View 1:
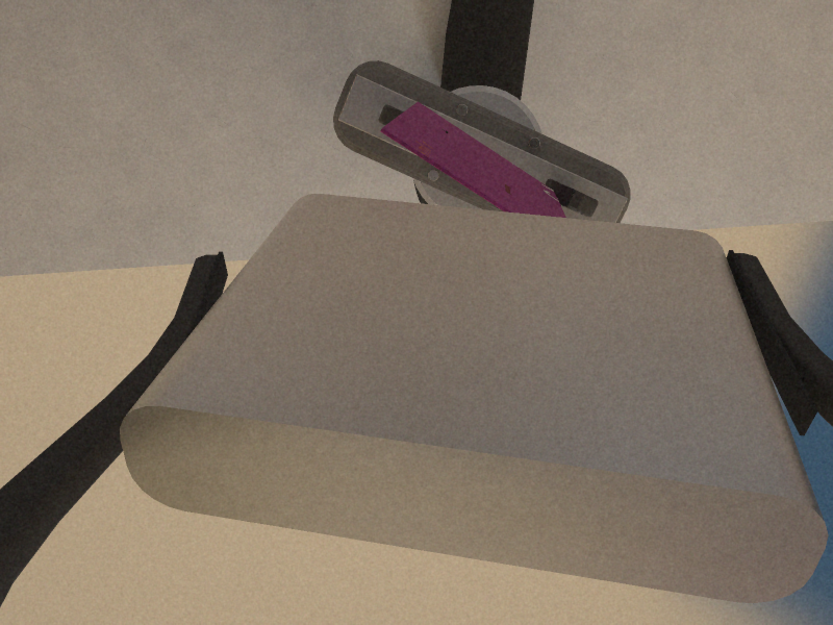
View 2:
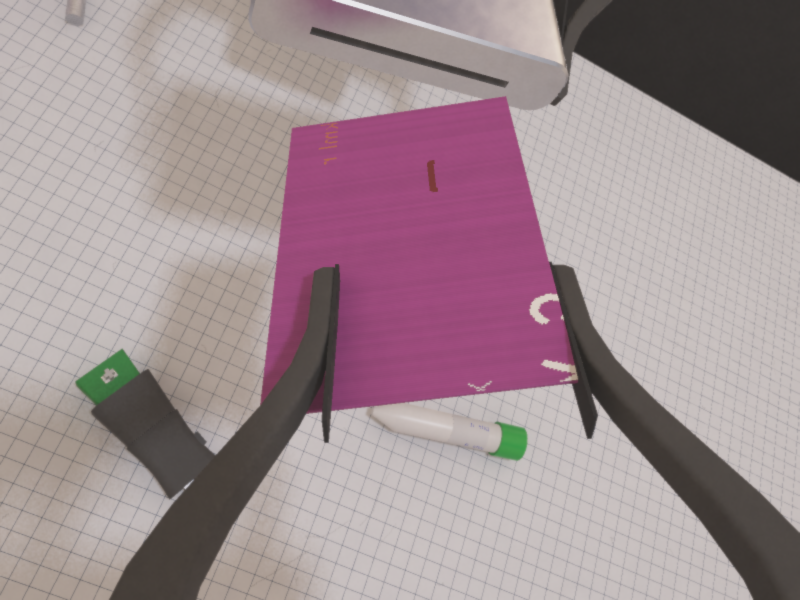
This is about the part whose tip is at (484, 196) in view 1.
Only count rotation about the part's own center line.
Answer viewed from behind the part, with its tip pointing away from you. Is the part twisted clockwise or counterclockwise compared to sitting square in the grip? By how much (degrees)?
counterclockwise, 8.4 degrees
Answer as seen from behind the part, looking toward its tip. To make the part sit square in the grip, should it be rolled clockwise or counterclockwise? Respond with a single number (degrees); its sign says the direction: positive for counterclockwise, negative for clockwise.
-8.4
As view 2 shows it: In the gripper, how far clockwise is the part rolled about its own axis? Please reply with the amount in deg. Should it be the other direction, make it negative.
-8.4
